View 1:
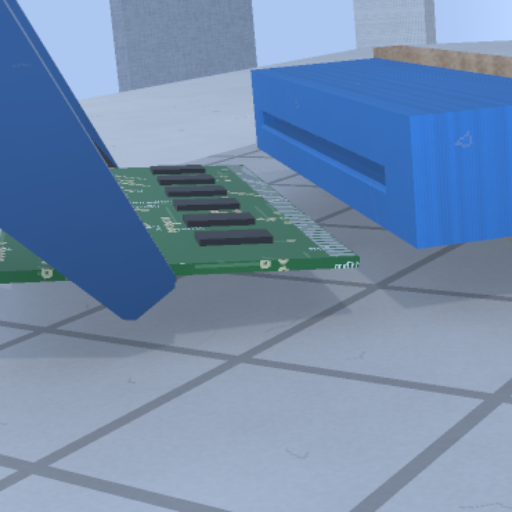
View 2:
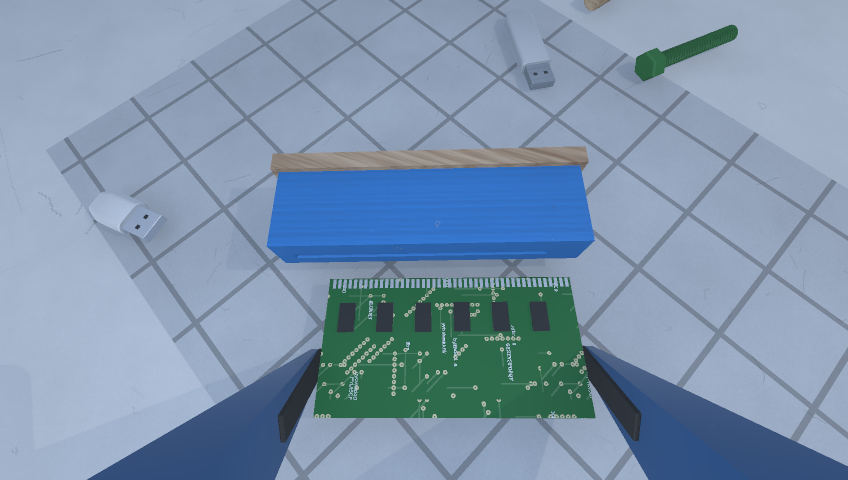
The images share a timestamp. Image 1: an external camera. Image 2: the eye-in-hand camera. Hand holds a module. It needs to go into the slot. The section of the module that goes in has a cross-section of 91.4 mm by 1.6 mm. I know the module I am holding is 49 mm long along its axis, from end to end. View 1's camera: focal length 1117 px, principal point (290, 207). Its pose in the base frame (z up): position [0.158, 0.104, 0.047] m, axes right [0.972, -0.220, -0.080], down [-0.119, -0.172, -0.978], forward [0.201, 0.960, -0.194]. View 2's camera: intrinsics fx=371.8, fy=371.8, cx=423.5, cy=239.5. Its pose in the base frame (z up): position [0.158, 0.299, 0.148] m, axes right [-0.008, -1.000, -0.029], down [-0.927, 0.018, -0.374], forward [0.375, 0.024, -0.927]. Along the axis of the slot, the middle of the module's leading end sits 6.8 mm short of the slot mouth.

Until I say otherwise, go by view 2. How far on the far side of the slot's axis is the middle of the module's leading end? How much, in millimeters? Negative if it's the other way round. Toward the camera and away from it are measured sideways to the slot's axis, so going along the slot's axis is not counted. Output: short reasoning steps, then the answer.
View 2: leading end at (448, 278), slot at (420, 254)
View 1: leading end at (289, 204), slot at (308, 142)
Let g be the gap along the axis, d the offset away from view 2's camera, and s the offset to the right in view 2
s ≈ 10.4 mm
In view 2 it looks 9.4 mm out along the axis: 0.94 g + 0.34 d - 0.01 s = 9.4
In view 1 it looks 10.5 mm across the axis (down is positive): 0.99 d + 0.14 s = 10.5
Solving: g = 6.8 mm, d = 9.1 mm
Answer: 9.1

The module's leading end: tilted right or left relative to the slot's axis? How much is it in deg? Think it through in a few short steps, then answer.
Leading end at (448, 278)
30 mm back along its center line: (451, 359)
If it were straight, that would be at (451, 360)
The difference has a component of 0.6 px left
At about 2.85 px/mm, that's 0.6 / 2.85 = 0.2 mm
Its back end leans asin(0.2 / 30) = 0° that way
Answer: 0°

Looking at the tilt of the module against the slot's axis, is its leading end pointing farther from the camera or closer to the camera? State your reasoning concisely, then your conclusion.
If it were straight, the module would be seen about 74° from end-on
It's seen about 69° from end-on
Its back end leans 74 - 69 = 5° closer to the camera, so its leading end points farther from the camera
Answer: Farther
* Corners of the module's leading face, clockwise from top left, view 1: (246, 166), (355, 252), (355, 263), (246, 173)
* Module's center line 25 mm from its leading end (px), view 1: (146, 209)
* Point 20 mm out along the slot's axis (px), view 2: (420, 308)
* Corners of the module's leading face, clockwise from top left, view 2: (336, 278), (563, 276), (561, 278), (337, 280)
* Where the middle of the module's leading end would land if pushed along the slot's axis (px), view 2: (448, 261)
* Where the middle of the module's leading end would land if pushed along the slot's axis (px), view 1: (326, 200)
